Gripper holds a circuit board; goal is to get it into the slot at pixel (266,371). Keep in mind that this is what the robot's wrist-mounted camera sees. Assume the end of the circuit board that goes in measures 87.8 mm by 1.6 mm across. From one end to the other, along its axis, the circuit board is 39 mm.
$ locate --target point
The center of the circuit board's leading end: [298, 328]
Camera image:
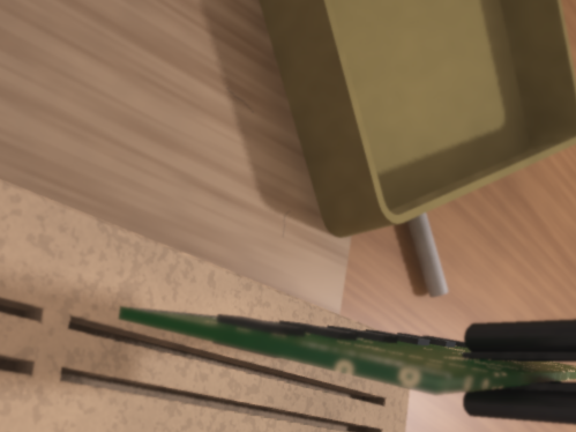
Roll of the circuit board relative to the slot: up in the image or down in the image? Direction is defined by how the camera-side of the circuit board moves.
down

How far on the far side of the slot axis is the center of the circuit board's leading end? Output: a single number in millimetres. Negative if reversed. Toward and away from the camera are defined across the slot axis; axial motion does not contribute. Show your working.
Leading end at [298, 328], slot at [266, 371]
Gap along the axis ≈ 8.0 mm
Pushed straight in, it lands at [264, 329]
Its miss has a component of 2.9 px closer to the camera
Scale that way ≈ 3.43 px/mm
Offset = 2.9 / 3.43 = 0.8 mm
Answer: -0.8

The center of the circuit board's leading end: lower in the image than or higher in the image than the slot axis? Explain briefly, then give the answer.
Leading end at [298, 328], slot at [266, 371]
Gap along the axis ≈ 8.0 mm
Pushed straight in, it lands at [264, 329]
Its miss has a component of 42.4 px up in the image
Scale that way ≈ 5.24 px/mm
Offset = 42.4 / 5.24 = 8.1 mm
Answer: higher

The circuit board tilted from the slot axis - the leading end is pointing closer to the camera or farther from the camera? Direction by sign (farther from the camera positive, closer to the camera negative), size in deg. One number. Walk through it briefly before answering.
If it were straight, the circuit board would be seen about 53° from end-on
It's seen about 60° from end-on
Its rear end leans 60 - 53 = 7° farther from the camera, so its leading end points closer to the camera
Answer: -7

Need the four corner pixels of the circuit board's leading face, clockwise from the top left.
[131, 307], [391, 333], [390, 339], [129, 319]

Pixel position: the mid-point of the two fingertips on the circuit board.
[493, 370]

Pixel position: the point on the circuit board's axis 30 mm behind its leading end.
[477, 363]

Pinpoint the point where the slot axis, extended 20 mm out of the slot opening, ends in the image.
[360, 375]
